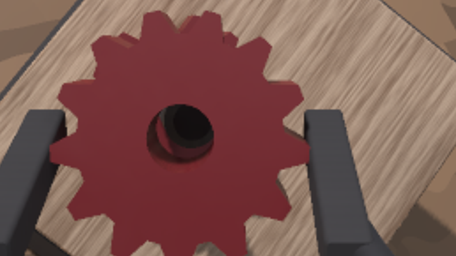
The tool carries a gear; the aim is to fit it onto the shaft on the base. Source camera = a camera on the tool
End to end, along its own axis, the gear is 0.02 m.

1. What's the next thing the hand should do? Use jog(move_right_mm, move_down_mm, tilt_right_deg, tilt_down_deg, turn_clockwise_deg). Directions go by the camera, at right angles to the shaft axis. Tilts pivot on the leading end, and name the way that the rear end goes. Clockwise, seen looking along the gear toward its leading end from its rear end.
jog(1.9, -0.8, 9, 1, 0)

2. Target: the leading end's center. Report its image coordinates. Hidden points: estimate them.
(186, 127)

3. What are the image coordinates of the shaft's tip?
(192, 121)

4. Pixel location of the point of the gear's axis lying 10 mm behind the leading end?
(183, 132)

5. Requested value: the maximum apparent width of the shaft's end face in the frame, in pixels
40

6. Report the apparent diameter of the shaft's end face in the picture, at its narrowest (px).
38

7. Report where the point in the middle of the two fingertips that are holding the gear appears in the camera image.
(185, 127)

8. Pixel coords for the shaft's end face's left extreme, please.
(173, 121)

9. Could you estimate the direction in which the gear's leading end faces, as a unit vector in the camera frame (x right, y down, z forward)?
[-0.01, 0.11, 0.99]

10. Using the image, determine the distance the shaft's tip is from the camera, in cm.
17.2 cm

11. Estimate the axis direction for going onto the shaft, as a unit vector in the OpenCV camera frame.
[-0.16, 0.08, 0.98]

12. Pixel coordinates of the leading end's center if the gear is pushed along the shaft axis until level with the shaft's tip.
(184, 124)
